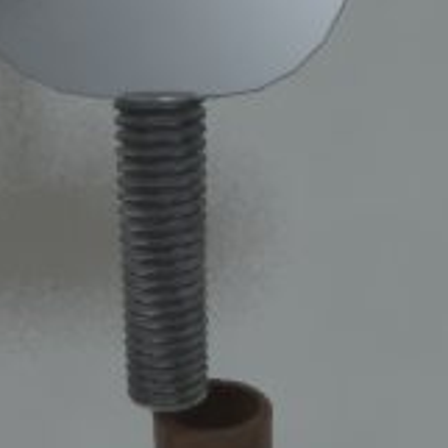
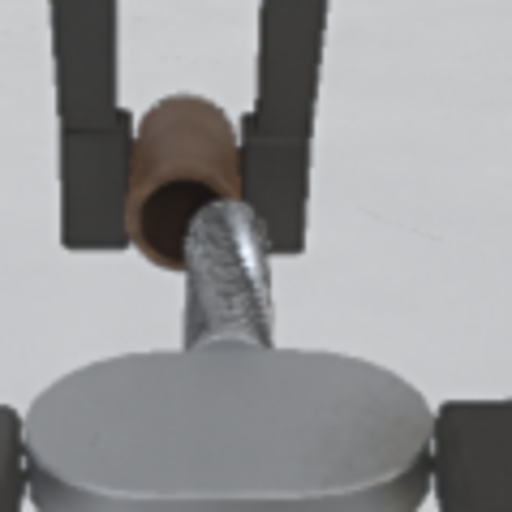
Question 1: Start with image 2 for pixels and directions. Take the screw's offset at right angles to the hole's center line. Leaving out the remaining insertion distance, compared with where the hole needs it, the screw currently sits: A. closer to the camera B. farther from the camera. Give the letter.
B
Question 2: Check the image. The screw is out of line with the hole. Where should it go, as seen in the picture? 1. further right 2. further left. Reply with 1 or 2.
2
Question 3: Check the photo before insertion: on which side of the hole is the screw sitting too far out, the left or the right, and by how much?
The right, 4.2 mm
